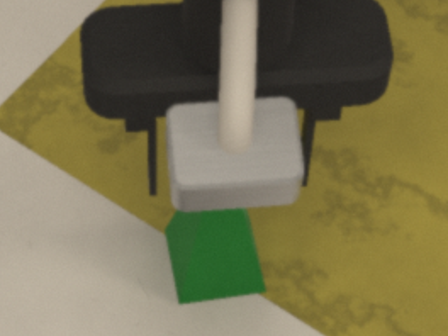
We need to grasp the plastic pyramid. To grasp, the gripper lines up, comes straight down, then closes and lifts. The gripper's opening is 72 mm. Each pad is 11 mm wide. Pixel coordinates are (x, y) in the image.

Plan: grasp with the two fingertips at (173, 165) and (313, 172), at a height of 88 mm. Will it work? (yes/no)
yes
